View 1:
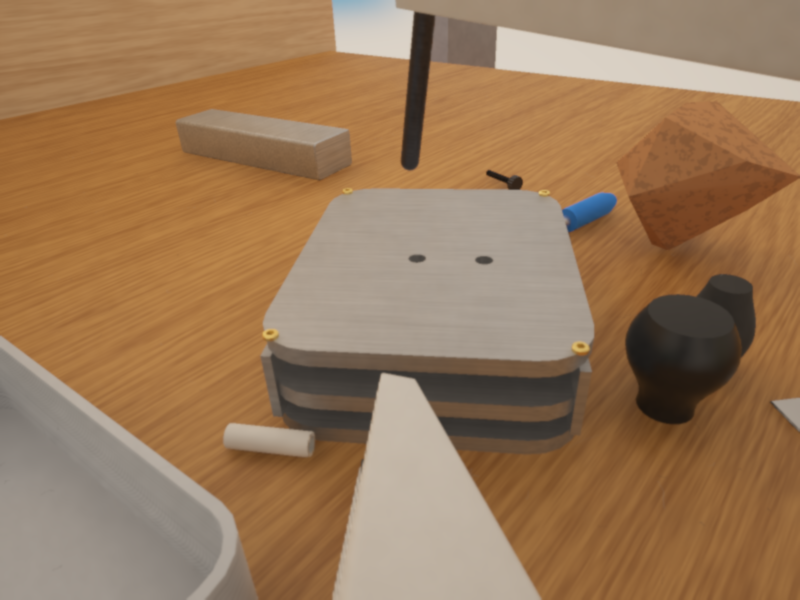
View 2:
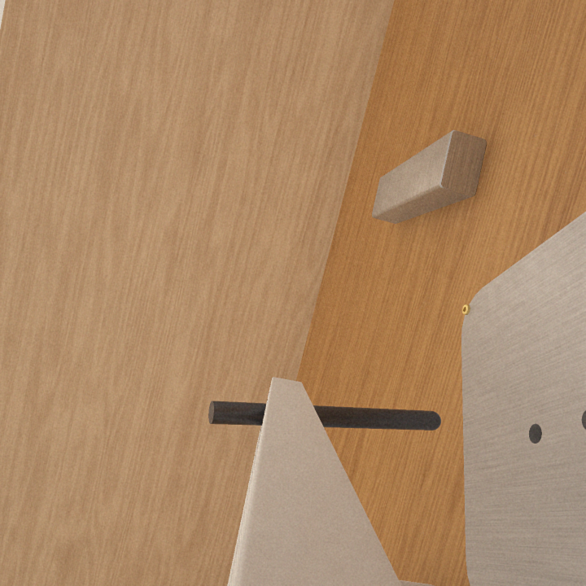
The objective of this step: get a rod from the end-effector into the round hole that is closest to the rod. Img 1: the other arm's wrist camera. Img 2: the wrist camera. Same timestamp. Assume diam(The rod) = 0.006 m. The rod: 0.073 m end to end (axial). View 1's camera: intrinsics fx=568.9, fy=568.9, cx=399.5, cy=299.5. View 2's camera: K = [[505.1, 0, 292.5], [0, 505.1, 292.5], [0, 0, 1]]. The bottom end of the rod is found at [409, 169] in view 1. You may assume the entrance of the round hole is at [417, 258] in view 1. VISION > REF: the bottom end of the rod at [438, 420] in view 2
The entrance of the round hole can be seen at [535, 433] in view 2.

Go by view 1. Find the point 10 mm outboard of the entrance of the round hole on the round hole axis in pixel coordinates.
[416, 232]

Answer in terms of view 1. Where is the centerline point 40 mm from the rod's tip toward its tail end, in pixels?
[422, 39]

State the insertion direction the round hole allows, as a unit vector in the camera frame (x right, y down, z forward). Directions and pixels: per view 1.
[0.04, 0.84, 0.53]

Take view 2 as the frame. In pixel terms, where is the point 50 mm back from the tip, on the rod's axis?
[291, 415]

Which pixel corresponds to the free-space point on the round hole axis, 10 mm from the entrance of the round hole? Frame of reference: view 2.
[507, 428]

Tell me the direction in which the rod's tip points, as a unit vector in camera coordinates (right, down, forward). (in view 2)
[0.93, 0.12, 0.36]

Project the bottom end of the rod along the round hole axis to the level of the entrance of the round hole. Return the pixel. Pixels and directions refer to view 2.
[532, 439]

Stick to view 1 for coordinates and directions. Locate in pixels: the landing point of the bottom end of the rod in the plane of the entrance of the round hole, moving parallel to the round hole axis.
[411, 260]

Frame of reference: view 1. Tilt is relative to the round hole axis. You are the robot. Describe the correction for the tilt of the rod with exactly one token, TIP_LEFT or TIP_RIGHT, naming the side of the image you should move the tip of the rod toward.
TIP_RIGHT

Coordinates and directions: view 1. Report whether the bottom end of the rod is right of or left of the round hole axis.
left

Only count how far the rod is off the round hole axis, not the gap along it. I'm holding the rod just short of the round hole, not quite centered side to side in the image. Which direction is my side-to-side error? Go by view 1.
Leftward.

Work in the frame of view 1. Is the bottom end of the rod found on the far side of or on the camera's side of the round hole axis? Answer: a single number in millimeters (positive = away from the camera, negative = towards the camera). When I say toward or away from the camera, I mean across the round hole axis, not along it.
-1.4

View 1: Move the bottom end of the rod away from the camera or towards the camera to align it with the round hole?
away

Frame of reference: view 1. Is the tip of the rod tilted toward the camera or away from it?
away

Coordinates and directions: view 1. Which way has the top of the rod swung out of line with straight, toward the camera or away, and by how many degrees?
Toward the camera, 11°

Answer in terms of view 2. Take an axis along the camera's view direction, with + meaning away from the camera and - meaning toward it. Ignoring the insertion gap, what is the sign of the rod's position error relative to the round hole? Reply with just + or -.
+

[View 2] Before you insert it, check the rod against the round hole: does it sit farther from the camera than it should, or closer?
Farther
